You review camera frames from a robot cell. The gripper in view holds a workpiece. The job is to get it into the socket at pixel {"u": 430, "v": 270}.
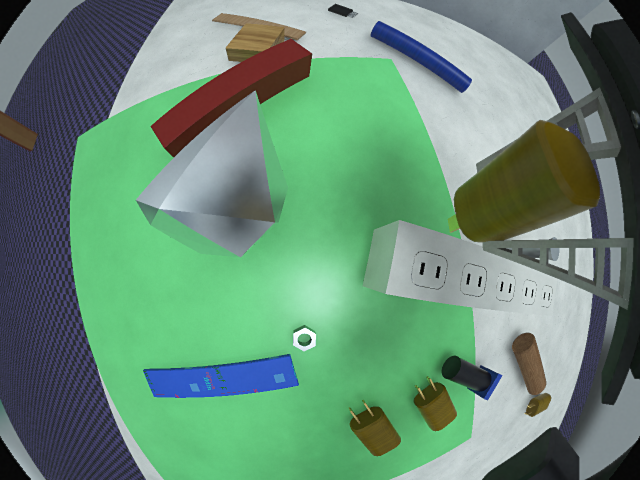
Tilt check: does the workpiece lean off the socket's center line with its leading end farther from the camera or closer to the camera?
Farther

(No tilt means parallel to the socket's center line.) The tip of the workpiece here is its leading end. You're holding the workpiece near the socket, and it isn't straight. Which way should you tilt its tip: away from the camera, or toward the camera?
toward

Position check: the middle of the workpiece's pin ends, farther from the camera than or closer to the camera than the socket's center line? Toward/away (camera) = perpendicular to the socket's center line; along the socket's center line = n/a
Closer

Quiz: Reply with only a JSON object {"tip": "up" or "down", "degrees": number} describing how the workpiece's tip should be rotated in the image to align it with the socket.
{"tip": "up", "degrees": 7}

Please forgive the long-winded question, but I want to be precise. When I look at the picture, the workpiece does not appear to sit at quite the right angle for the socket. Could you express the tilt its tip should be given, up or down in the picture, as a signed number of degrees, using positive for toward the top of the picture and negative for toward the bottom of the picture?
+7°

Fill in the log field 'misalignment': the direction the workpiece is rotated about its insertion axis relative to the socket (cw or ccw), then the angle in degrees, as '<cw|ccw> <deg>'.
ccw 15

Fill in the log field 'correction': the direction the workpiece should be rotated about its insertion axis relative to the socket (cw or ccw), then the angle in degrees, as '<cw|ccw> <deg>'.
cw 15

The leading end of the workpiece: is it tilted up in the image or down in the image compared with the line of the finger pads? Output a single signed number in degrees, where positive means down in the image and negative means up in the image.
+11
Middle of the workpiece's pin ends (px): (460, 225)
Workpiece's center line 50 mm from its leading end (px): (540, 182)
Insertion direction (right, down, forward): [-0.12, 0.09, 0.99]
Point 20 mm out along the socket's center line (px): (449, 271)
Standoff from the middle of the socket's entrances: 41.4 mm
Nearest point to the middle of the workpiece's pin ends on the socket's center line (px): (475, 272)
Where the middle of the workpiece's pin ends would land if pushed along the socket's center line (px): (417, 235)
